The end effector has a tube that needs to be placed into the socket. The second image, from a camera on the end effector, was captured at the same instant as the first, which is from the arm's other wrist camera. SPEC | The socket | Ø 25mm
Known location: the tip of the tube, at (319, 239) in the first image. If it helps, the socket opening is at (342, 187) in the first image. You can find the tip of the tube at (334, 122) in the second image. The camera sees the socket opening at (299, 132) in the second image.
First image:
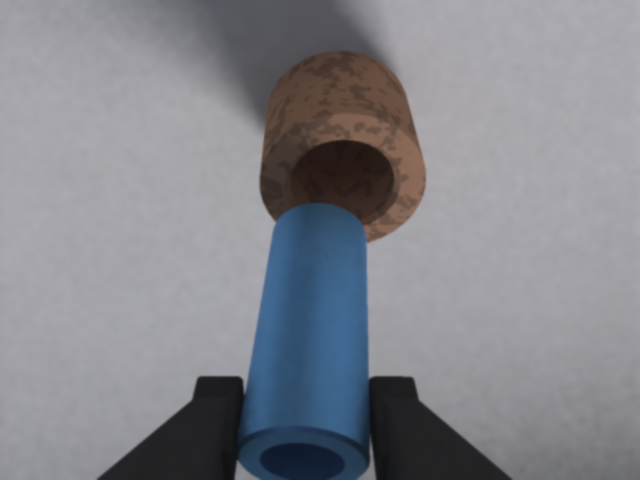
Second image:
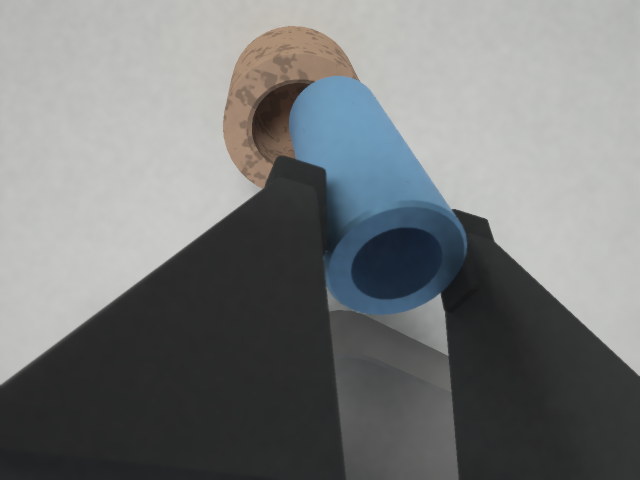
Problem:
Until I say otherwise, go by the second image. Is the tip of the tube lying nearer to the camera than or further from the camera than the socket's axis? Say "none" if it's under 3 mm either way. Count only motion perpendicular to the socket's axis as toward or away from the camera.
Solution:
Nearer
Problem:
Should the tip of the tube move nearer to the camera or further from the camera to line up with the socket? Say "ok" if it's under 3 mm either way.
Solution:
Further
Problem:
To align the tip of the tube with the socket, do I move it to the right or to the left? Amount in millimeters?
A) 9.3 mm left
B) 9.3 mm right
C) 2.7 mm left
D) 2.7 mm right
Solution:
A
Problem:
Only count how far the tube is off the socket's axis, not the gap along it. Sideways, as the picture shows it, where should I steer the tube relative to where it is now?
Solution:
Further left
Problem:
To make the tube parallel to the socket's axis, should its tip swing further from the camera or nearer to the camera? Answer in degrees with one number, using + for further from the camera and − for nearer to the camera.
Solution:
2
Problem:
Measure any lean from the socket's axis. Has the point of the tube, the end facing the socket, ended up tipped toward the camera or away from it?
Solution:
Toward the camera
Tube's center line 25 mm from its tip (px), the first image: (312, 323)
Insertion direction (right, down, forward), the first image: [0.00, -0.69, 0.73]
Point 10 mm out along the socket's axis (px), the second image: (301, 148)
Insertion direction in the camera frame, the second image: [-0.09, -0.58, 0.81]
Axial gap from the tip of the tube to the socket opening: 9.2 mm
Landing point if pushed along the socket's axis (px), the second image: (330, 109)
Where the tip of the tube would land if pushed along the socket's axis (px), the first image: (318, 214)
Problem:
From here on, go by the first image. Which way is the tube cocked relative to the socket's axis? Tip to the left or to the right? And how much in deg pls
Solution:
4 degrees right
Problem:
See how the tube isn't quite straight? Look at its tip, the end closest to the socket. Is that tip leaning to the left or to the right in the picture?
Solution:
Right
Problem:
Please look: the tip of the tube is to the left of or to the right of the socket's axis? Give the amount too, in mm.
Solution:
6.1 mm left
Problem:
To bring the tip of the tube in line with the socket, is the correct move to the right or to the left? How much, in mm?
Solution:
6.1 mm right
